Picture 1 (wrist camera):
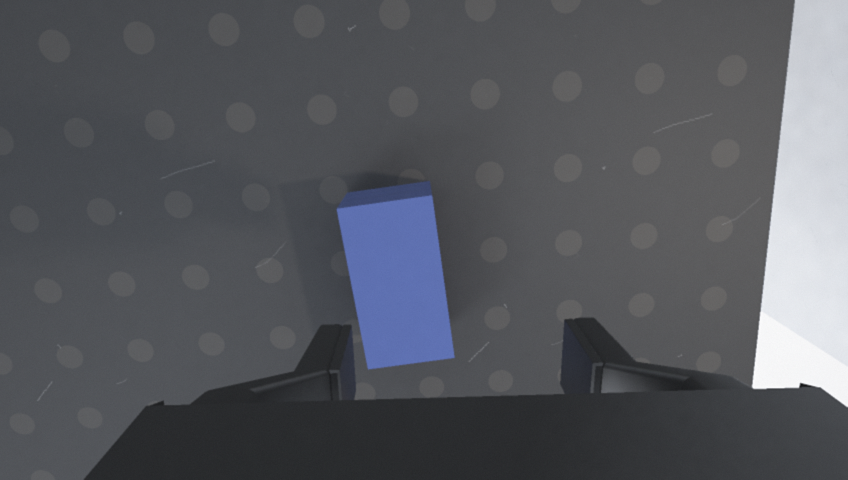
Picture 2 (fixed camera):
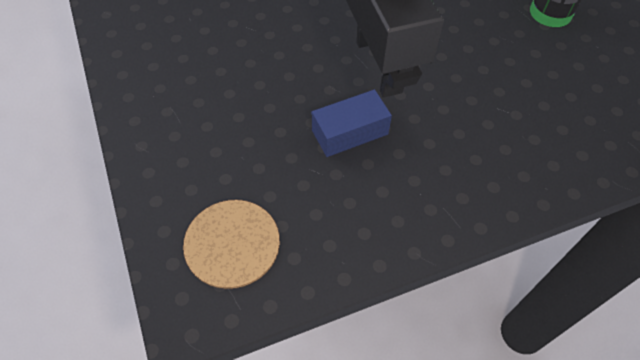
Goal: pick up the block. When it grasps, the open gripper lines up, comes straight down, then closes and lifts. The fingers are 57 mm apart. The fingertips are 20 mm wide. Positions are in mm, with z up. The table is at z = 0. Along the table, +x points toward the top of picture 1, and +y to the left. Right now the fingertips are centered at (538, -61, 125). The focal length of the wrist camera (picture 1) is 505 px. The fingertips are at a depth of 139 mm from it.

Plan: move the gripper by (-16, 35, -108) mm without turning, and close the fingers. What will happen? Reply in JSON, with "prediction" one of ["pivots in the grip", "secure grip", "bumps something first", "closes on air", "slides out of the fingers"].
{"prediction": "bumps something first"}

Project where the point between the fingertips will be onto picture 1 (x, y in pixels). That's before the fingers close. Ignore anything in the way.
(367, 271)

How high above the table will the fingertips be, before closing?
17 mm

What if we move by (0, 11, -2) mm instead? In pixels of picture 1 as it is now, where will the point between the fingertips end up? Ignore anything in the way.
(418, 351)

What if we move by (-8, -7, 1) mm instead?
(484, 382)
